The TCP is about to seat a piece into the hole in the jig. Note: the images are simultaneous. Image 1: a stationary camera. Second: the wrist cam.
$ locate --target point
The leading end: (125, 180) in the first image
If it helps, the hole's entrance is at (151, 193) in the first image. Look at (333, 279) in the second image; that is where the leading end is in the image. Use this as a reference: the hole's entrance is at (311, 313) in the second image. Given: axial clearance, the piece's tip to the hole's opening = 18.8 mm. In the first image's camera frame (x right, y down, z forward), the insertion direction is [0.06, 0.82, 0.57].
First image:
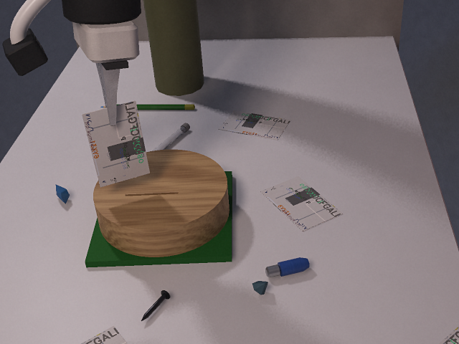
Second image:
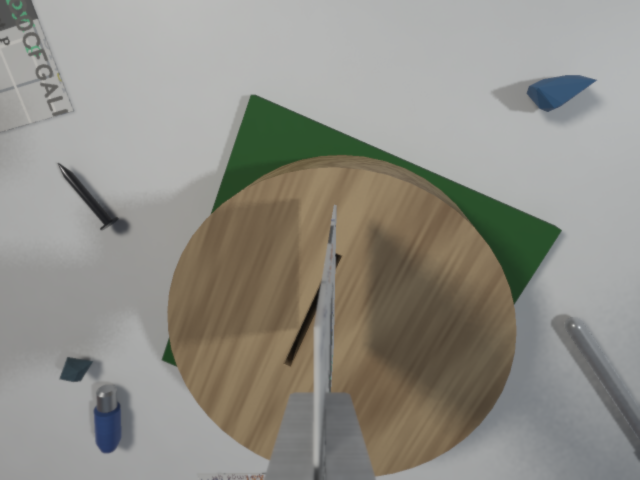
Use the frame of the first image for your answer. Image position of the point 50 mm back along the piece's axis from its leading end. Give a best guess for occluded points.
(116, 139)
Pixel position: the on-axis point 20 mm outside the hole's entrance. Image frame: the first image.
(149, 178)
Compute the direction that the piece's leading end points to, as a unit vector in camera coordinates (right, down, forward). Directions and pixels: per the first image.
[0.10, 0.84, 0.54]
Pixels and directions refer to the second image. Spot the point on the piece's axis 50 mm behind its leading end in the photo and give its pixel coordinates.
(326, 356)
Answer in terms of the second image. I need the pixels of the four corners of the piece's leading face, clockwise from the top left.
(333, 208), (336, 208), (333, 344), (331, 344)
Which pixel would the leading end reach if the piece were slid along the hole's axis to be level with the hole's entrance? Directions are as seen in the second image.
(337, 261)
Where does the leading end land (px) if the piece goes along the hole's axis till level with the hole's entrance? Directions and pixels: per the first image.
(128, 194)
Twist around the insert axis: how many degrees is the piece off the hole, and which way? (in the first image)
22°, counterclockwise
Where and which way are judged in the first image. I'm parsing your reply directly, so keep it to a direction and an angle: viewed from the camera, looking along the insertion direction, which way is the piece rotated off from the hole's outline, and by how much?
counterclockwise 22°
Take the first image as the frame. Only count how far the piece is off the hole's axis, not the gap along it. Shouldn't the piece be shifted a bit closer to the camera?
Yes
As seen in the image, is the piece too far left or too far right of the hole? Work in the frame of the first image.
Too far left
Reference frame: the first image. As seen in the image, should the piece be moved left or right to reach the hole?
Right
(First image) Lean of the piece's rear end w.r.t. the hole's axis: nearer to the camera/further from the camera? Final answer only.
further
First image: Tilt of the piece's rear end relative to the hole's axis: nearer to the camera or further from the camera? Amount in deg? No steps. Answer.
further, 3 degrees
